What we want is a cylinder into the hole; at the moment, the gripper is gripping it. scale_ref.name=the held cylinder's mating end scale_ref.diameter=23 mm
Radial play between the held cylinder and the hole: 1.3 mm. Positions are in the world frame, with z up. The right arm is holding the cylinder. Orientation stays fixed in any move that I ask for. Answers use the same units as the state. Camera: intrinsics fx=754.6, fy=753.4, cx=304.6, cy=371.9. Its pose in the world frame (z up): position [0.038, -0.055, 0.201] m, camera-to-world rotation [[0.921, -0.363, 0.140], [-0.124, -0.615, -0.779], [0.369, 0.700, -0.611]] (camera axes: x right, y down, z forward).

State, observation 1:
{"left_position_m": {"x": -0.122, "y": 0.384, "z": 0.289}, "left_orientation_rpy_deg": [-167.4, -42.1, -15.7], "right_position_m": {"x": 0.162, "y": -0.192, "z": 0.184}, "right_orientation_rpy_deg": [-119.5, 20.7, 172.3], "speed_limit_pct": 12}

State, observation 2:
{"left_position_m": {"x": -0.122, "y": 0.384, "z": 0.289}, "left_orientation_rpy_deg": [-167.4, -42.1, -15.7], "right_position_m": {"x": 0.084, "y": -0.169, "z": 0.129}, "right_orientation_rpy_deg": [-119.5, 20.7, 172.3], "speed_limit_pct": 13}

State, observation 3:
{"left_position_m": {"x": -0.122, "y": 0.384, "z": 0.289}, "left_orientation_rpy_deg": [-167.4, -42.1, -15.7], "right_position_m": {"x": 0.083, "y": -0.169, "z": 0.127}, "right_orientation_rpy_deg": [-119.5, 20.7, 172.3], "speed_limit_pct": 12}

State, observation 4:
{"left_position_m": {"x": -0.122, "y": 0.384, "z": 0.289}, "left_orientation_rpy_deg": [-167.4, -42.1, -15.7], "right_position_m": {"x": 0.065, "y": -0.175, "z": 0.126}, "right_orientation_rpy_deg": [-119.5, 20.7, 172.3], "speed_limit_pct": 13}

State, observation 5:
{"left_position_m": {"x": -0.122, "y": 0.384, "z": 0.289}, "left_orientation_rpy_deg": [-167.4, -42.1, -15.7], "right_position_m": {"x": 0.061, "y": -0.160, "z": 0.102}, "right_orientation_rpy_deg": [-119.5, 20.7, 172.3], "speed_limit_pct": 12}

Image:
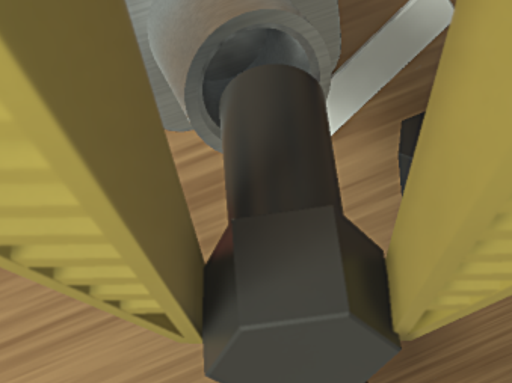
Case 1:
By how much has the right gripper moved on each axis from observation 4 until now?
{"x": -0.004, "y": 0.015, "z": -0.024}
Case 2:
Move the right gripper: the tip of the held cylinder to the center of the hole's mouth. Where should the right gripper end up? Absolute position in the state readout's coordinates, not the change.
{"x": 0.061, "y": -0.160, "z": 0.094}
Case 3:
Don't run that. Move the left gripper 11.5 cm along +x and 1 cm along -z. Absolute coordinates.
{"x": -0.007, "y": 0.384, "z": 0.279}
